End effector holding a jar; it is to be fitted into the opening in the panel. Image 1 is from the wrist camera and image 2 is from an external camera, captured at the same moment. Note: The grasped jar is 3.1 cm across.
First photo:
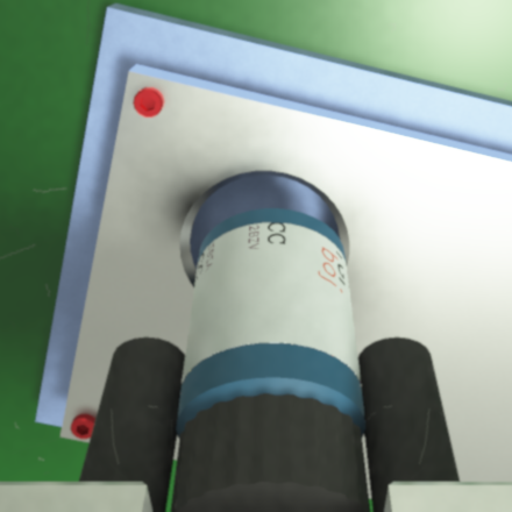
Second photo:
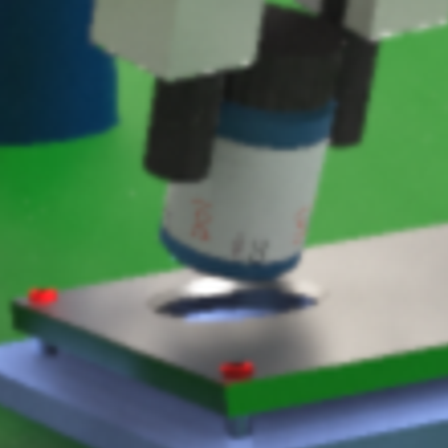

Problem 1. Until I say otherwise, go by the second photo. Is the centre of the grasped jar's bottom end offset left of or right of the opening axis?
left
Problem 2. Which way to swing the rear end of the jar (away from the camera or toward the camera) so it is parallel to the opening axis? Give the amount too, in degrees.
away, 13.4 degrees
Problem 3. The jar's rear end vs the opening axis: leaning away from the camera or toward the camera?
toward
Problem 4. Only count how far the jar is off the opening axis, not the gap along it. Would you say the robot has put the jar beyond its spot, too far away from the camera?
Yes
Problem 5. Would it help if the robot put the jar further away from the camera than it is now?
No
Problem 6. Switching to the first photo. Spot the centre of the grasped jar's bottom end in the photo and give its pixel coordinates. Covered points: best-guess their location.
(272, 253)
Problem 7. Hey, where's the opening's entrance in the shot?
(264, 249)
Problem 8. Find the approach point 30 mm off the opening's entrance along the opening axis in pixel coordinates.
(259, 333)
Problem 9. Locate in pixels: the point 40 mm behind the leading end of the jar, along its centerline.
(271, 447)
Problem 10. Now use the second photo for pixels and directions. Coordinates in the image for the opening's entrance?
(236, 298)
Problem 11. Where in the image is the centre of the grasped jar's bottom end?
(228, 254)
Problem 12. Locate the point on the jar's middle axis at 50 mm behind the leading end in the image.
(274, 35)
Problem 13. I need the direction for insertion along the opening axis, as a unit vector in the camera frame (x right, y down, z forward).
[0.08, 0.93, 0.35]
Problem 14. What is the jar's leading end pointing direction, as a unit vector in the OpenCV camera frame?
[-0.13, 0.81, 0.57]
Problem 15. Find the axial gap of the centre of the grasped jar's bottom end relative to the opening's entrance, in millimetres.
8.8 mm
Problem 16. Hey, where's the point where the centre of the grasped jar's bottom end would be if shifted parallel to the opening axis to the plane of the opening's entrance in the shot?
(229, 294)
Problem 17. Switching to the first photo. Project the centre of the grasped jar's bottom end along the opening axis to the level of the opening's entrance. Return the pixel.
(272, 233)
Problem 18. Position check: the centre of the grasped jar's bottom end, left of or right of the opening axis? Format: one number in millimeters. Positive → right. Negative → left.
1.7
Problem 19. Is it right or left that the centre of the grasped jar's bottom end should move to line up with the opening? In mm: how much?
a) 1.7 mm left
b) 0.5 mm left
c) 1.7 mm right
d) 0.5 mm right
a
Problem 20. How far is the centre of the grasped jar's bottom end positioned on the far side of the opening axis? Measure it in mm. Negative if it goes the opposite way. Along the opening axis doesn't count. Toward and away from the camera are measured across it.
-4.2
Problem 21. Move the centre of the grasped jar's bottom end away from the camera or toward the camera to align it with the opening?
away
